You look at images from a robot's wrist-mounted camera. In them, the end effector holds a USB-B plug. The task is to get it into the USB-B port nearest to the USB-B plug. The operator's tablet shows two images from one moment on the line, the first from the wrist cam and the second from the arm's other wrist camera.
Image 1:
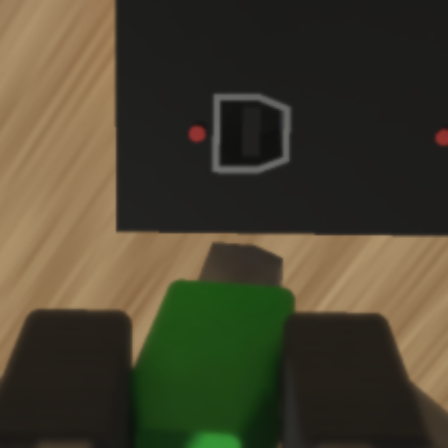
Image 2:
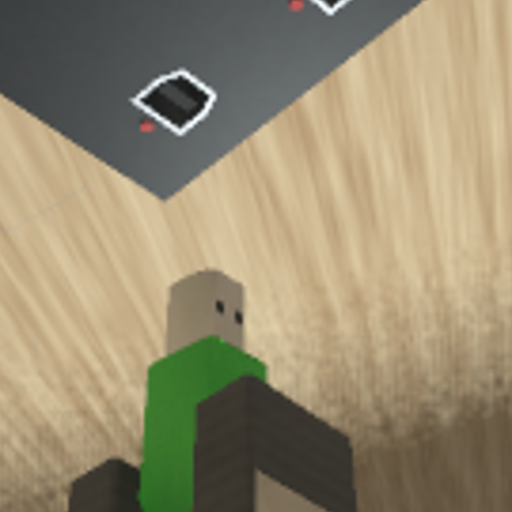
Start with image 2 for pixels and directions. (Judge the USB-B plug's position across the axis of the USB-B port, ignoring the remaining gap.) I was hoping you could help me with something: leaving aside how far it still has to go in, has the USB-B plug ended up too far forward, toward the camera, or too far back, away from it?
back
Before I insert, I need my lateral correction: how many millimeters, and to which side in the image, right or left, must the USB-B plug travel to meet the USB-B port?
2.5 mm, left
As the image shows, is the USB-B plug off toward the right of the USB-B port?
Yes
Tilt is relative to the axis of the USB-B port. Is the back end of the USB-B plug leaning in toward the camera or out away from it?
away
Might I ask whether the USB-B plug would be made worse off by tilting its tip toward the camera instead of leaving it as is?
Yes
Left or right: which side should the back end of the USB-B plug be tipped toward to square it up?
Right
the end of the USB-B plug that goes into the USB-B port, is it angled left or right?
right
